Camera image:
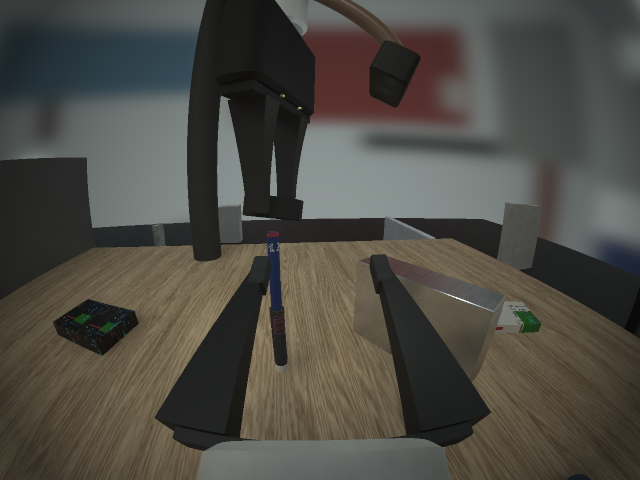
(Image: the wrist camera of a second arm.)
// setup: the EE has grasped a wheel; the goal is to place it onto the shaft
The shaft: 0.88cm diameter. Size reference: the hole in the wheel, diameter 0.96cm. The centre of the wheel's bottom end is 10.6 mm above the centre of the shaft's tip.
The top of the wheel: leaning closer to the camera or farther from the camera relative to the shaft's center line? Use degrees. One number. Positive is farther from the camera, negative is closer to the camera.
9
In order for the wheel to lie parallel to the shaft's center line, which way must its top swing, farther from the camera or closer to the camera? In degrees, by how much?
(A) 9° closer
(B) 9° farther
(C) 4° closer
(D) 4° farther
A
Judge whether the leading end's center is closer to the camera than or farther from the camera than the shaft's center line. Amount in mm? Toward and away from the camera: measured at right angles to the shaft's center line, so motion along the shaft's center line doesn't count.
Can't tell exactly from this view: somewhere between 9.0 mm closer and 5.0 mm farther. I'd look again from closer, or from another side.
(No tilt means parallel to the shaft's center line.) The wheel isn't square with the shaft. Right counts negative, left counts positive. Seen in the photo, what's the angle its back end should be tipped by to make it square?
8°
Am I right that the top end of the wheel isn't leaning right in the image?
No
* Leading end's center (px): (271, 218)
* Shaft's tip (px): (272, 232)
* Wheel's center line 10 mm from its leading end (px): (273, 204)
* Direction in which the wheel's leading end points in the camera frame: [-0.11, 0.99, 0.07]
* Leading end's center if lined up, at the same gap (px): (272, 217)
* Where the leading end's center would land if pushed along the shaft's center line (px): (272, 232)
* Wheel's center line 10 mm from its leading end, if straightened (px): (271, 204)
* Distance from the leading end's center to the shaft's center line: 1.6 mm
